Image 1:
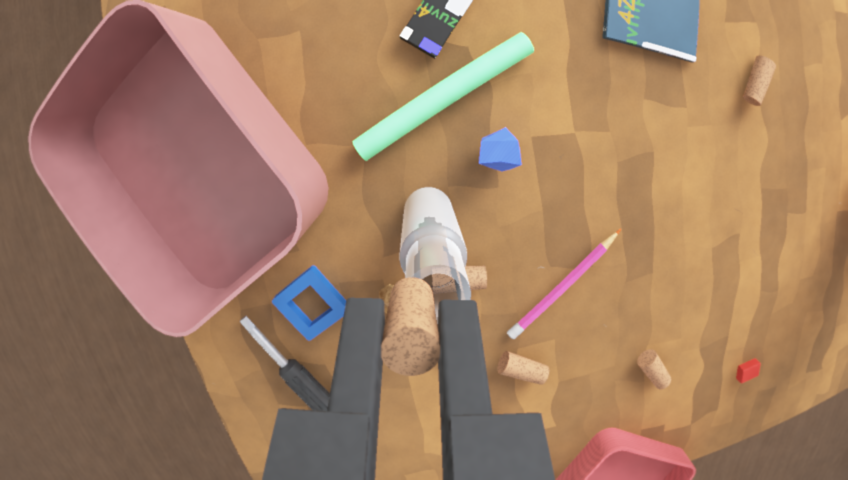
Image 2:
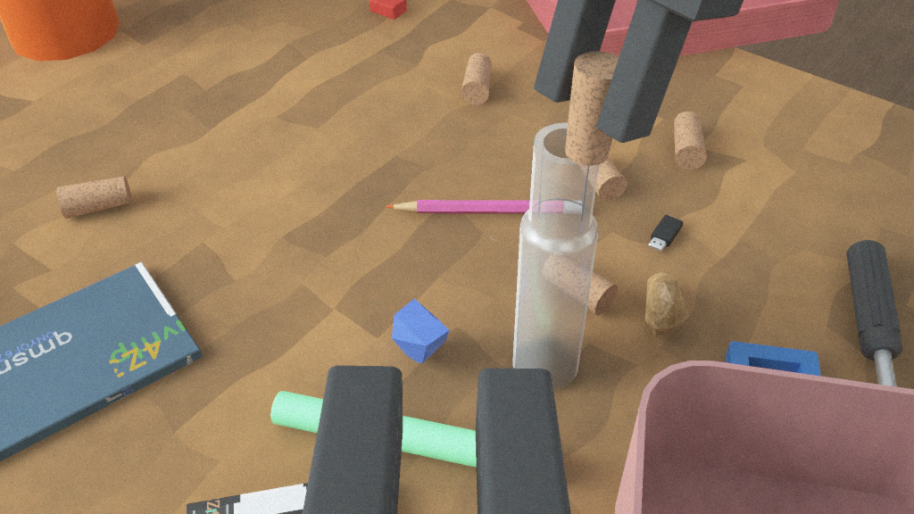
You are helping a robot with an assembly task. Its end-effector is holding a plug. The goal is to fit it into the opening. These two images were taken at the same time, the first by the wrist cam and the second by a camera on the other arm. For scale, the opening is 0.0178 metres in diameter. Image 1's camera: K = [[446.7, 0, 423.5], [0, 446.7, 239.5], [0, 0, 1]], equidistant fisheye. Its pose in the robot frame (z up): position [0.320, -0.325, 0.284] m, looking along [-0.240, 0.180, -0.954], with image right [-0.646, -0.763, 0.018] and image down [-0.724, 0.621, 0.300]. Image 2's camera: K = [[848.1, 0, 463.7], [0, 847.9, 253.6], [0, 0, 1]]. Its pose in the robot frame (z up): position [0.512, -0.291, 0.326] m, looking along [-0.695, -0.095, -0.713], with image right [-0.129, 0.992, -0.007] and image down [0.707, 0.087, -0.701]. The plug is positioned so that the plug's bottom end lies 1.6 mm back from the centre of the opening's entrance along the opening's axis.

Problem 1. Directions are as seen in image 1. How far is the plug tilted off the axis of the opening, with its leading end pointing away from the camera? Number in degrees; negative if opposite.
-3
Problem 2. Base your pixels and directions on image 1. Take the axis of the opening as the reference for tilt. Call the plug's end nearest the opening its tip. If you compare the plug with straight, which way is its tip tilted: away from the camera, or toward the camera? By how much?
Toward the camera, 3 degrees
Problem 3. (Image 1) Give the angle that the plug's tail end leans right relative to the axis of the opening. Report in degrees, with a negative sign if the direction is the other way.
0
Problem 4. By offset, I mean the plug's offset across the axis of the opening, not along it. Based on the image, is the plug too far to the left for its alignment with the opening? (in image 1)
Yes
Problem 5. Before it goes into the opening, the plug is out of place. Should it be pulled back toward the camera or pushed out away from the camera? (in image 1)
Pushed out
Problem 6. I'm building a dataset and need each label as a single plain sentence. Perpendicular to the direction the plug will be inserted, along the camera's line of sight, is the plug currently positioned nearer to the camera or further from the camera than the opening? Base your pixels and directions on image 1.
It is positioned nearer to the camera.
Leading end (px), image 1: (411, 296)
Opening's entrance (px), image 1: (437, 295)
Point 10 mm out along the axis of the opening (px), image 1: (439, 307)
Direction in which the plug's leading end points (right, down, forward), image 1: [-0.02, -0.36, 0.93]
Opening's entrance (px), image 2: (567, 143)
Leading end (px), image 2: (586, 152)
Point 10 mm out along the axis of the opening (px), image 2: (569, 121)
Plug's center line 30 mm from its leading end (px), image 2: (599, 79)
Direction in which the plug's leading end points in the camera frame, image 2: [-0.04, 0.73, 0.68]
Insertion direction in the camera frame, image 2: [0.01, 0.70, 0.71]
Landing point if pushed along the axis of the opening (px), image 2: (586, 156)
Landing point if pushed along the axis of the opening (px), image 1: (411, 294)
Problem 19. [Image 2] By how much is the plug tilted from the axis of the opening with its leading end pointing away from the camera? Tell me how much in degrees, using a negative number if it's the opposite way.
-3
